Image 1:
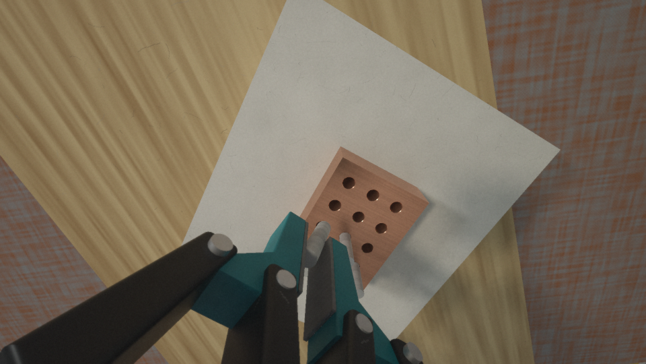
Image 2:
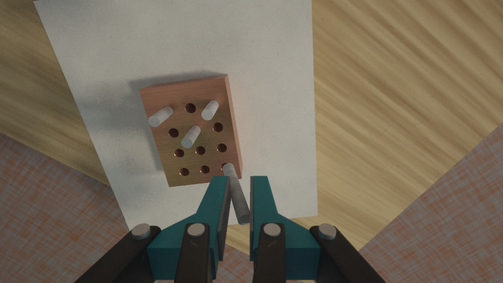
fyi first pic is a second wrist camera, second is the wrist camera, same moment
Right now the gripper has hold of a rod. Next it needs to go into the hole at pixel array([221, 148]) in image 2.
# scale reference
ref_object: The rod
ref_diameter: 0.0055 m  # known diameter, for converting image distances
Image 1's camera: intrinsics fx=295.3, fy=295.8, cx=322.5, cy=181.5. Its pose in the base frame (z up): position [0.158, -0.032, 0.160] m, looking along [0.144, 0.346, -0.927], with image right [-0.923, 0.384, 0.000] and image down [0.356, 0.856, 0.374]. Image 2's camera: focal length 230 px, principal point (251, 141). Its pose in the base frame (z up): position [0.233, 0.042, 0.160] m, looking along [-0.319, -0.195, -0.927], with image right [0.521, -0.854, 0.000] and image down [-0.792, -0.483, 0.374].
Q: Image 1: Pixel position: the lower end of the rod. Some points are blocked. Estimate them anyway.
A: (323, 227)

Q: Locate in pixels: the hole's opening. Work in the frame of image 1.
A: (334, 205)

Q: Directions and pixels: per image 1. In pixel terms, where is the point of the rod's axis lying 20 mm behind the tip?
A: (315, 243)

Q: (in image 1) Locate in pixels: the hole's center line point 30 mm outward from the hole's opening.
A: (337, 241)

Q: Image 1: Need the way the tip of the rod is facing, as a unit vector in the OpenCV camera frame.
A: [0.14, -0.10, 0.98]

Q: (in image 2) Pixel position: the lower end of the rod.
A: (228, 167)

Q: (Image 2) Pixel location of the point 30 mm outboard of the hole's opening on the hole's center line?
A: (214, 173)

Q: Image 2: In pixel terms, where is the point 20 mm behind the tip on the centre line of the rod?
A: (237, 195)

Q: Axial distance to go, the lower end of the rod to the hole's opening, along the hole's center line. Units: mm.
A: 25.5 mm

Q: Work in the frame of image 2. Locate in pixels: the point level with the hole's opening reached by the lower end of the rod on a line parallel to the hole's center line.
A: (232, 147)

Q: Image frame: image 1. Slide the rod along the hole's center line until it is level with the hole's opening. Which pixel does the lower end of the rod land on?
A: (323, 199)

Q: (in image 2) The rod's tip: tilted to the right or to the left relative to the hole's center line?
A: left

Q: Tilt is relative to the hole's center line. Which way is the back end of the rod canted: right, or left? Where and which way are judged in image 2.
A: It's canted right.

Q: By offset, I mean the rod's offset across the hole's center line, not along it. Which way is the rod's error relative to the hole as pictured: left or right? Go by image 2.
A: Right

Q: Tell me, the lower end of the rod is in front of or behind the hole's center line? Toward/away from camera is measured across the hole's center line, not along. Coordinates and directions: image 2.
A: in front

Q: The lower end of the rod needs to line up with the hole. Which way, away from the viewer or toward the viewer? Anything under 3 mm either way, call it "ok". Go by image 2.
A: ok

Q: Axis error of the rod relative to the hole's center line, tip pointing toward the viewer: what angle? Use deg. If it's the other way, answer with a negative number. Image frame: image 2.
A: 3.9

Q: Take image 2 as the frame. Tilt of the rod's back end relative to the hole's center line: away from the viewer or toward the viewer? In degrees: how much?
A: 3.9 degrees away
